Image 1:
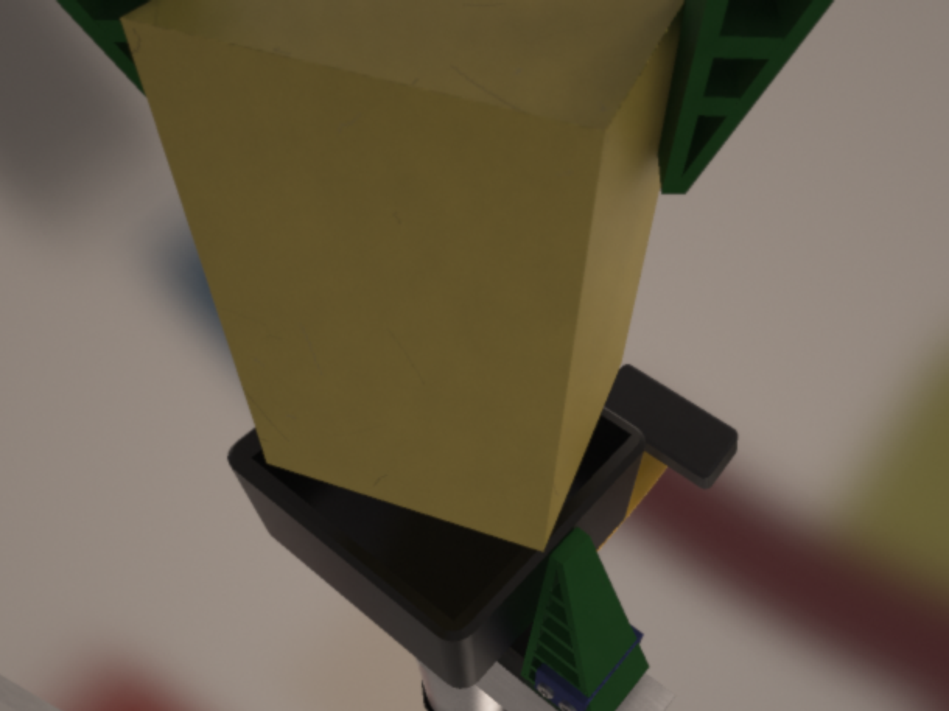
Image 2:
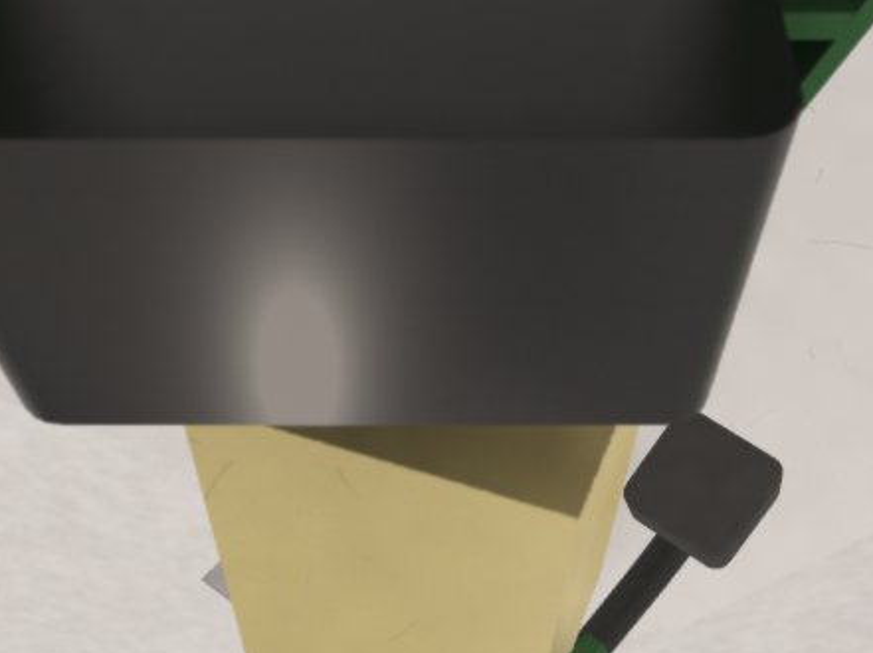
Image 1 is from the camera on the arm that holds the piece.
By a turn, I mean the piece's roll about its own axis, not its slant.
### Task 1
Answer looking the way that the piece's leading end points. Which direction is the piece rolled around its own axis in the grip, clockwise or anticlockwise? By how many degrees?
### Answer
clockwise, 18.3°
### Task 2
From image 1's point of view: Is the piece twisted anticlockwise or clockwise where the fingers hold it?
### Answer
clockwise
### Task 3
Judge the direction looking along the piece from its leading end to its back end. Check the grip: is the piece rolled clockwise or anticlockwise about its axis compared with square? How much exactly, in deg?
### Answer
anticlockwise, 18.3°
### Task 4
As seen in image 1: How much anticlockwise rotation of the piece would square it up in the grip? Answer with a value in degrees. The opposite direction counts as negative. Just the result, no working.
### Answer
18.3
